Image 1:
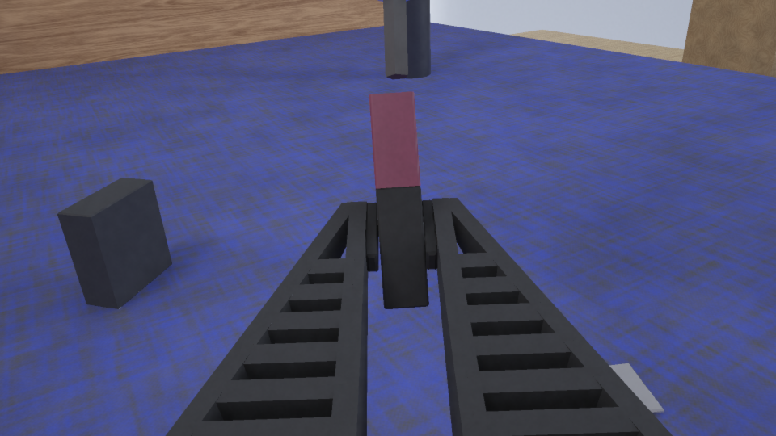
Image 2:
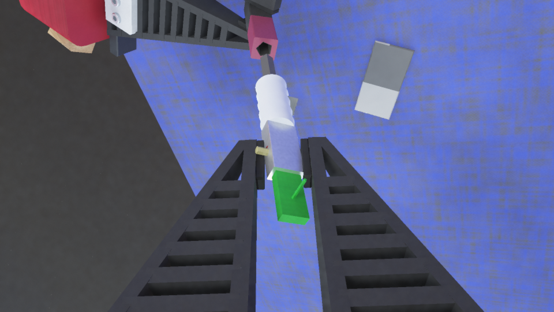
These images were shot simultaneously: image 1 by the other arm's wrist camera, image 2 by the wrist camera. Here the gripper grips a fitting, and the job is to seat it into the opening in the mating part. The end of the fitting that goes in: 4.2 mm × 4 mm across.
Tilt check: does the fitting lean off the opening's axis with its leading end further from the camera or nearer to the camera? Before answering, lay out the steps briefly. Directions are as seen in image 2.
If it were straight, the fitting would be seen about 31° from end-on
It's seen about 33° from end-on
Its rear end leans 33 - 31 = 2° further from the camera, so its leading end points nearer to the camera
Answer: nearer
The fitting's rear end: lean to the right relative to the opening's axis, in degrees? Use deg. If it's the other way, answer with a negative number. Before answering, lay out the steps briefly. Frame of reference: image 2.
Leading end at (266, 59)
50 mm back along its center line: (285, 172)
If it were straight, that would be at (287, 167)
The difference has a component of 2.9 px to the left
At about 4.15 px/mm, that's 2.9 / 4.15 = 0.7 mm
Its rear end leans asin(0.7 / 50) = 1° that way, so its leading end points to the right
Answer: -1
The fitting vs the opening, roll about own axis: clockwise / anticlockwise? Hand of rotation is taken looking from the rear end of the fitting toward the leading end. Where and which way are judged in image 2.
clockwise
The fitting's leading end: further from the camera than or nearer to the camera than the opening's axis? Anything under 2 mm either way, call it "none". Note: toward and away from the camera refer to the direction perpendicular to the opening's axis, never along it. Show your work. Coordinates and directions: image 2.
Image 2: leading end at (266, 59), opening at (264, 49)
Image 1: leading end at (397, 76), opening at (391, 97)
Let g be the gap along the axis, d the offset away from image 2's camera, and s the offset to the right in image 2
s ≈ 0.0 mm
In image 2 it looks 3.2 mm out along the axis: 0.49 g + 0.87 d = 3.2
In image 1 it looks 3.7 mm out along the axis: 0.98 g - 0.08 d - 0.19 s = 3.7
Solving: g = 3.9 mm, d = 1.5 mm
Answer: none
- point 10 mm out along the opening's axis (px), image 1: (387, 42)
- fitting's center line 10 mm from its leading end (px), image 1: (395, 21)
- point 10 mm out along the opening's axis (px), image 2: (267, 65)
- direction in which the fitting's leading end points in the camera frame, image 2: [-0.11, -0.71, 0.70]
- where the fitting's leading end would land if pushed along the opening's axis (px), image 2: (265, 53)
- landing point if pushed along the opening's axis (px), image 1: (398, 98)
